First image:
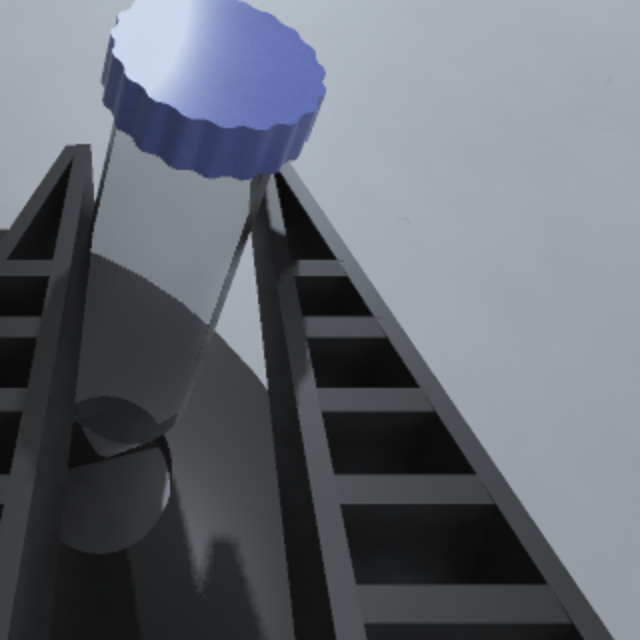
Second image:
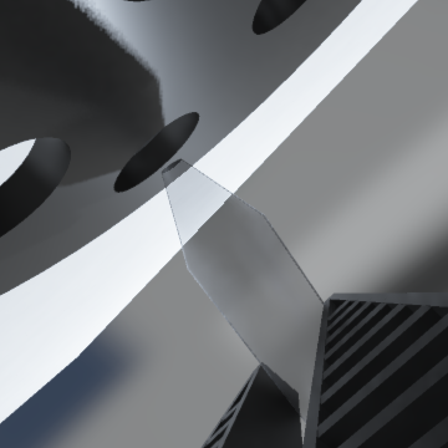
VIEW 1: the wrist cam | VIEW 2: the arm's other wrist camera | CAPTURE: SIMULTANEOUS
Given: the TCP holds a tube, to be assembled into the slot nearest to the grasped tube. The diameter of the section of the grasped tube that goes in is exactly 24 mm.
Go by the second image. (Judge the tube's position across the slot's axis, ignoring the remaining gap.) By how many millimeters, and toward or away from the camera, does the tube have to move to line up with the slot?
3.2 mm toward the camera.

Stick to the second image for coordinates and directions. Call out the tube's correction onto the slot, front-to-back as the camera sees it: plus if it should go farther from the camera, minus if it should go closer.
-3.2 mm

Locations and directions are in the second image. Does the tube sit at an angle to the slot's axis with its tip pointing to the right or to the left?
Right

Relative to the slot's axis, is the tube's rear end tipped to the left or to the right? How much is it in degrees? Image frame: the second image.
Left, 7°
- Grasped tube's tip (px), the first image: [106, 439]
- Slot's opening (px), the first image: [103, 468]
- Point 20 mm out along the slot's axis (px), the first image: [107, 403]
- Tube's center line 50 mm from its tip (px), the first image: [158, 261]
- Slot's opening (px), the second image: [157, 153]
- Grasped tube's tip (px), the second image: [171, 166]
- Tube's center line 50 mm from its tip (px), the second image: [289, 329]
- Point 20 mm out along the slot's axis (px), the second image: [218, 220]
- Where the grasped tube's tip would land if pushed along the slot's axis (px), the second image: [161, 154]
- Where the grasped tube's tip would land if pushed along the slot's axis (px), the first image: [105, 449]

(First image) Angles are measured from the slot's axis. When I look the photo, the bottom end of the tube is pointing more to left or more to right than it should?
left

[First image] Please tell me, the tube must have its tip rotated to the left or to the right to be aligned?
To the right.
